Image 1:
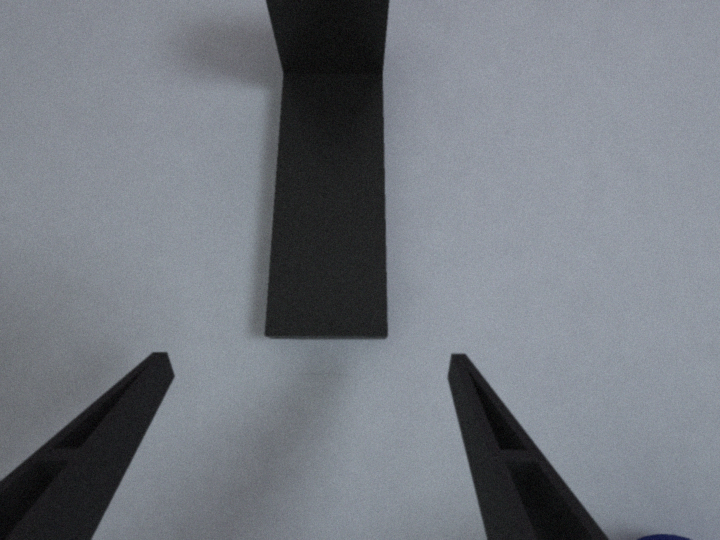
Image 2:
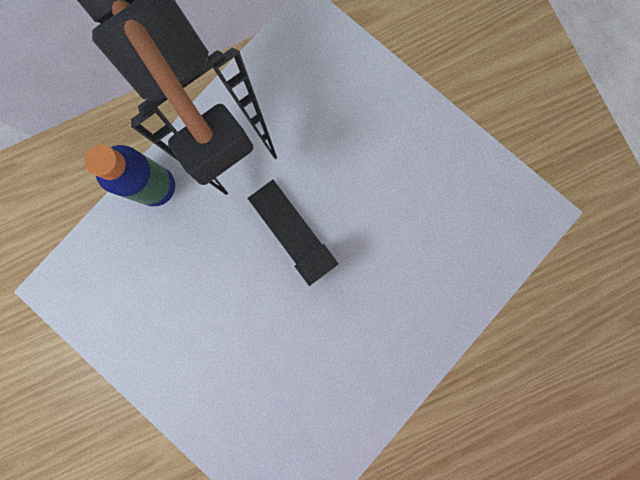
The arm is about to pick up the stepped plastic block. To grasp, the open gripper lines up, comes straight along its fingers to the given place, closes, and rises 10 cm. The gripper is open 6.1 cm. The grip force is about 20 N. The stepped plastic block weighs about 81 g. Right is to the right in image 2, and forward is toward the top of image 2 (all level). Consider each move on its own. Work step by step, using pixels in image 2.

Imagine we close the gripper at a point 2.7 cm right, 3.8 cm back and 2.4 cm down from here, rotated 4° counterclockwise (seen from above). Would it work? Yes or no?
Open fingertips: (258, 231) and (299, 196)
Their height above the table: 1.4 cm
Way in: clear.
Between the pads: nothing. They close 0.2 cm to the side of it.
Answer: No

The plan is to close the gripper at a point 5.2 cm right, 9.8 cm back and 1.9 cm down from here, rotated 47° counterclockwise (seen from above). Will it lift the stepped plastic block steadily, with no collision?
Open fingertips: (297, 295) and (303, 239)
Their height above the table: 1.9 cm
Way in: clear.
The fingers overlap it by 0.9 cm from their tips.
They meet a corner or a slope.
That's too steep for friction to hold.
Answer: No.
